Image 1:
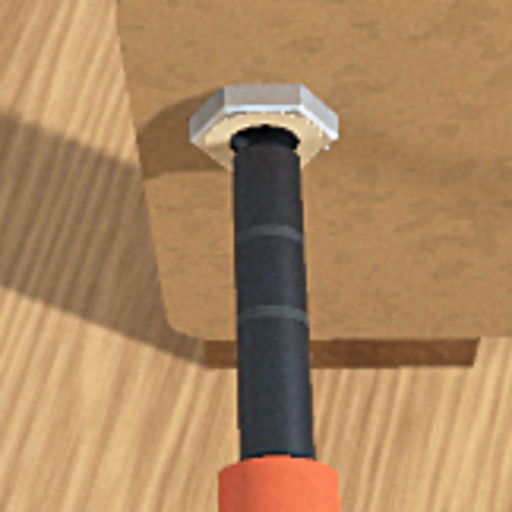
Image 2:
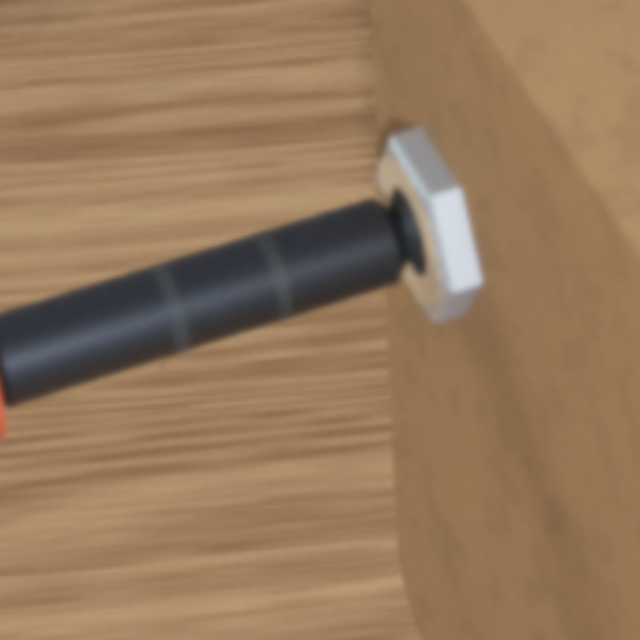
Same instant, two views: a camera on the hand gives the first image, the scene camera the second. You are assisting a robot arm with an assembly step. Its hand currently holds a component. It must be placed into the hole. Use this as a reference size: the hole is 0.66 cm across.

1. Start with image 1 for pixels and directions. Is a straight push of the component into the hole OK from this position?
Yes. It's lined up and straight, so slide it straight in.
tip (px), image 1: (265, 151)
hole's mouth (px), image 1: (263, 142)
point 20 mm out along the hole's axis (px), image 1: (271, 347)
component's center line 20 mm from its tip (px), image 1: (273, 358)
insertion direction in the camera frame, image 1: [0.03, -0.81, 0.58]
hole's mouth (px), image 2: (408, 231)
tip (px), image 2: (395, 236)
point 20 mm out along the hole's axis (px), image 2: (138, 316)
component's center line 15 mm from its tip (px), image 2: (194, 300)
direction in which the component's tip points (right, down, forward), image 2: [0.91, -0.25, 0.33]
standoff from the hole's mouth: 1 mm
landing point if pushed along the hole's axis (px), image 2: (409, 232)
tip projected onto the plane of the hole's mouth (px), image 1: (265, 142)
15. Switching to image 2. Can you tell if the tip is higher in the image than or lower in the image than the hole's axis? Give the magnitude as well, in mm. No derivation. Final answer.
0 mm
